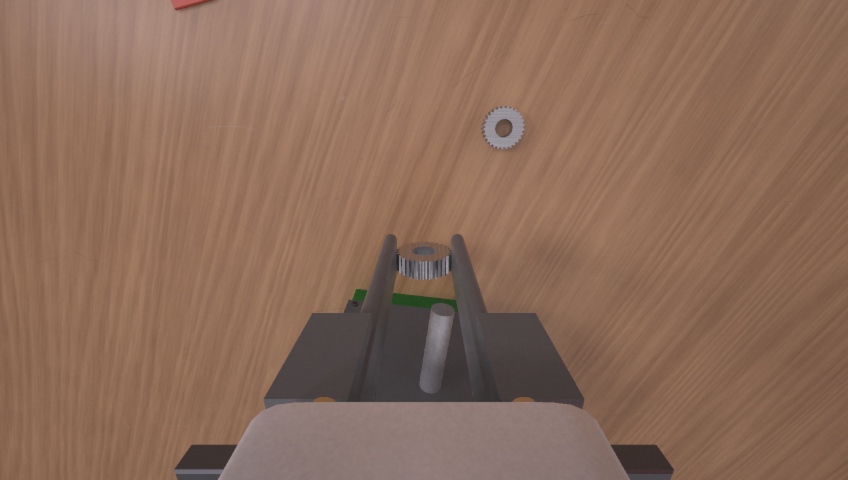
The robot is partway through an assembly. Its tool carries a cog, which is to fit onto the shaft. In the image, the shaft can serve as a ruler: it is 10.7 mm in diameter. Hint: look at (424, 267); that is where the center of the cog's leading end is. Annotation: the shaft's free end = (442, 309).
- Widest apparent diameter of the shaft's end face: 24 px
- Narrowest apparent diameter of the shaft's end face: 13 px
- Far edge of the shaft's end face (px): (443, 303)
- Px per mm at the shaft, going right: 2.2
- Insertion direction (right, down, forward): [-0.13, 0.92, 0.36]
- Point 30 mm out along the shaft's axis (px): (453, 249)
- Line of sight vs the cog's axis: 65 degrees
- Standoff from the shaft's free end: 8.8 mm
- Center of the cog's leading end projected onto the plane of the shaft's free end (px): (421, 283)
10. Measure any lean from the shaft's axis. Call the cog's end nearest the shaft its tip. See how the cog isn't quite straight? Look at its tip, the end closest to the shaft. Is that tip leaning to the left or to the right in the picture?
Right
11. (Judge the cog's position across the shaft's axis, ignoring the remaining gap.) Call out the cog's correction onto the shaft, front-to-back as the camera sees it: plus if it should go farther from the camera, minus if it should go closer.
-21.4 mm
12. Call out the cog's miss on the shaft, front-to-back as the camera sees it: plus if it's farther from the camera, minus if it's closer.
+21.4 mm
